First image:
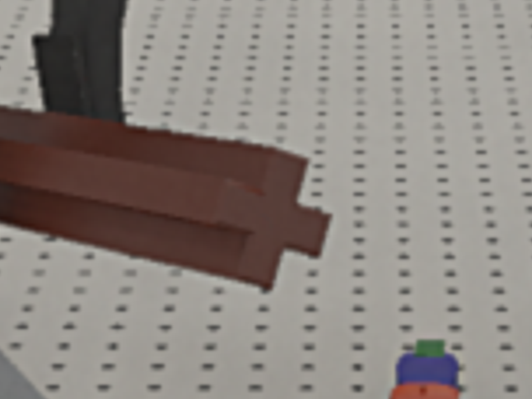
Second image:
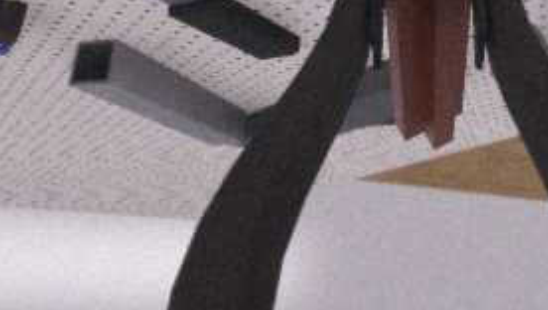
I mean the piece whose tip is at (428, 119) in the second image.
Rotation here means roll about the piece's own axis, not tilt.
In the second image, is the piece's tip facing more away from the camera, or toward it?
away
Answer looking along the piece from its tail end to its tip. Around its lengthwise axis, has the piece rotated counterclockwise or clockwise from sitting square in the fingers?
counterclockwise
